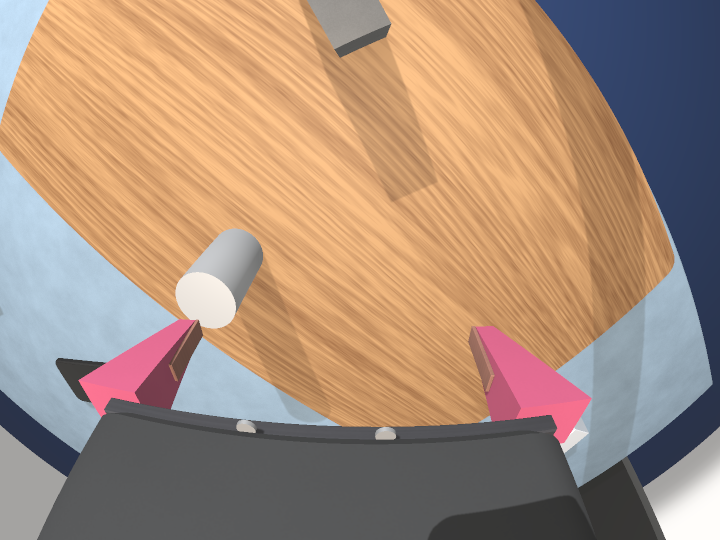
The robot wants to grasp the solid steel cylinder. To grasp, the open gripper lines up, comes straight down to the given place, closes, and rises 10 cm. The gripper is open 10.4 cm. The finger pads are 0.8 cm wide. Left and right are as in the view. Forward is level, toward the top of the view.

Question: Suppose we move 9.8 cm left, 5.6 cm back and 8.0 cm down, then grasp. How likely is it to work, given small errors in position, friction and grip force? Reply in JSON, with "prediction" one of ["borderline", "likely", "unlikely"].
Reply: {"prediction": "unlikely"}

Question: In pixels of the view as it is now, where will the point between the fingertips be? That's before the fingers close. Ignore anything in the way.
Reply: (203, 319)

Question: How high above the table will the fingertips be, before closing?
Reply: 4.5 cm
